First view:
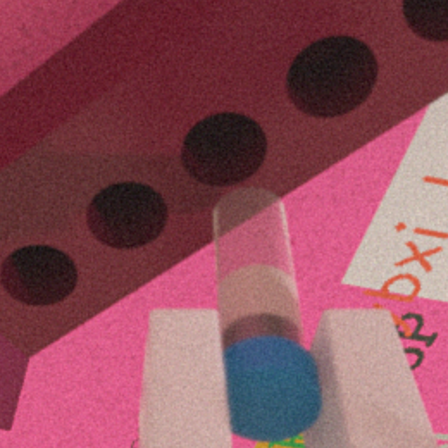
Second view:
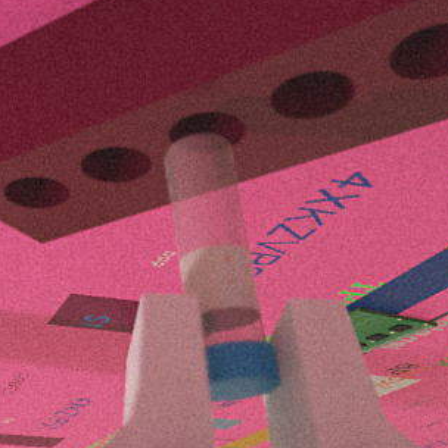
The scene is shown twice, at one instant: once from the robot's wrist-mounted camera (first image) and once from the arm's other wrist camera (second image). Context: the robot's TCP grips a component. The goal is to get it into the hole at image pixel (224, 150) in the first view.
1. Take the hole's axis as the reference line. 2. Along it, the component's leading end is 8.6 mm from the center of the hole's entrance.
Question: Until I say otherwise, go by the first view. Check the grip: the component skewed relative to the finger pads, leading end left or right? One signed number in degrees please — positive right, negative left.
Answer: 5
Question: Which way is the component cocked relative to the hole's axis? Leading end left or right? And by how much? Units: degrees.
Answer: 5° right
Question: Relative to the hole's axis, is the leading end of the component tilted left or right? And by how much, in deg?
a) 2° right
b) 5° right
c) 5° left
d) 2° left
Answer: b
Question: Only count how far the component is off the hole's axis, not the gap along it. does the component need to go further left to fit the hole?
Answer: yes
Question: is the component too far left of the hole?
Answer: no
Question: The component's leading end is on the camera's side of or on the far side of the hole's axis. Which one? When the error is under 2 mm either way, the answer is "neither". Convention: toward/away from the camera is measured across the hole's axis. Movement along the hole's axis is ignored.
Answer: far side
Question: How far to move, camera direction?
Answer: 8 mm toward the camera.
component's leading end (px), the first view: (248, 213)
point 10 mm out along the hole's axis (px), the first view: (231, 181)
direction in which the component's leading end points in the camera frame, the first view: [0.09, -0.62, 0.78]
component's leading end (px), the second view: (197, 149)
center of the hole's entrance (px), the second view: (207, 133)
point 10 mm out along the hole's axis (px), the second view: (209, 177)
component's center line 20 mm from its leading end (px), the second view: (212, 246)
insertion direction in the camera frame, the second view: [0.01, -0.92, 0.39]
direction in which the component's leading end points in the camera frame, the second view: [-0.08, -0.91, 0.40]
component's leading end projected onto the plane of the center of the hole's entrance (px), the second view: (195, 111)
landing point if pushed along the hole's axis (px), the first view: (241, 186)
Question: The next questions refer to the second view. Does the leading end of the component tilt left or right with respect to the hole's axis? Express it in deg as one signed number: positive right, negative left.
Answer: -5
